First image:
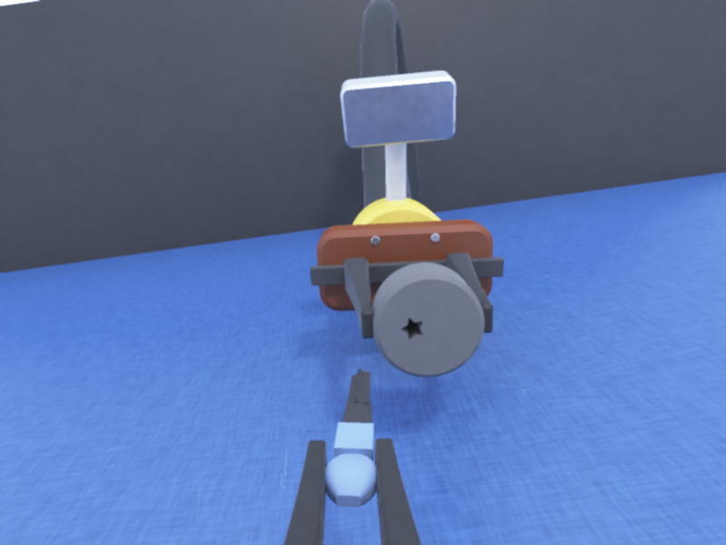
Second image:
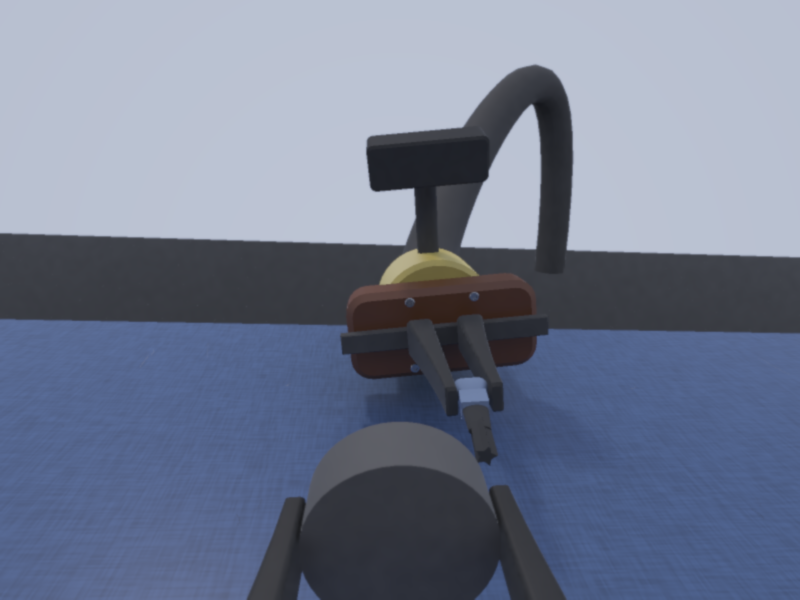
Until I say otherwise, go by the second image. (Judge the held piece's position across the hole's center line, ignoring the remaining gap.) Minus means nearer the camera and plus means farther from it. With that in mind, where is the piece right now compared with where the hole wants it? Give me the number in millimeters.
+10.9 mm

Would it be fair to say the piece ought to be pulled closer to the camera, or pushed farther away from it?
pulled

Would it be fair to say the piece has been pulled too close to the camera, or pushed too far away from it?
pushed

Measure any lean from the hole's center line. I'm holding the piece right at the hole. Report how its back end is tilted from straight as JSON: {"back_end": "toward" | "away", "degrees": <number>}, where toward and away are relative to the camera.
{"back_end": "away", "degrees": 4}

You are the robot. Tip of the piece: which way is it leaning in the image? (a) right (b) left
b

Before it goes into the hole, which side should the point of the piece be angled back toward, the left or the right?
It should be angled back toward the right.

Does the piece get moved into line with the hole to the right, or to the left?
left

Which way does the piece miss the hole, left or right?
right

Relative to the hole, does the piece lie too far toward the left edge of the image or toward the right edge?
It lies too far toward the right edge.
